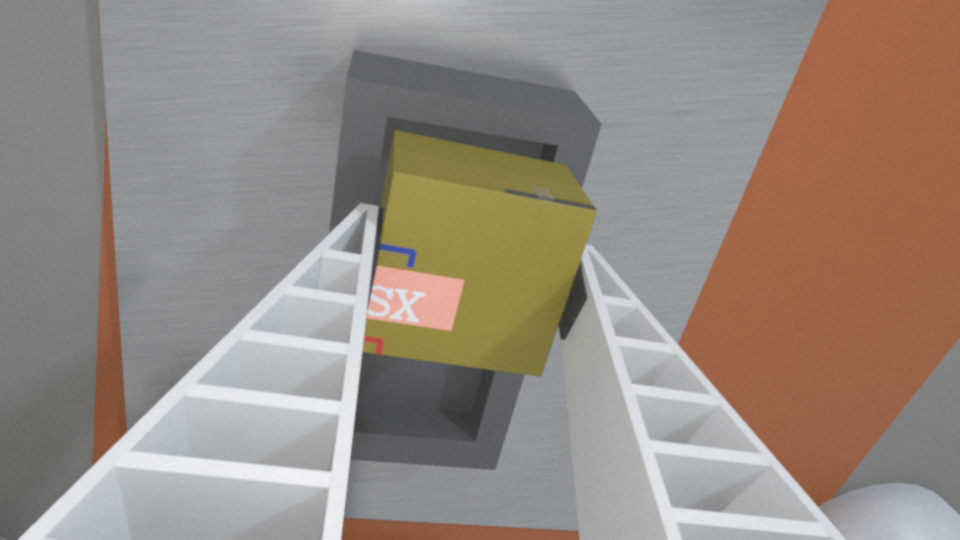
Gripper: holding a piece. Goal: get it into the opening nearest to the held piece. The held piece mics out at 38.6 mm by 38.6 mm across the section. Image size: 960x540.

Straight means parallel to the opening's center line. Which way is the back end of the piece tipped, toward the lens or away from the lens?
Toward the lens

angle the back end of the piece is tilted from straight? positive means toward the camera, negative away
+3.2°

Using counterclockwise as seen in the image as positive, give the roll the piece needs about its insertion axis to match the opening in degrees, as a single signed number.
2.0

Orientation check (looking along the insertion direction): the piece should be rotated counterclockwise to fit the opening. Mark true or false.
True

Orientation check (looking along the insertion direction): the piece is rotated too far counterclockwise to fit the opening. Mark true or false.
False
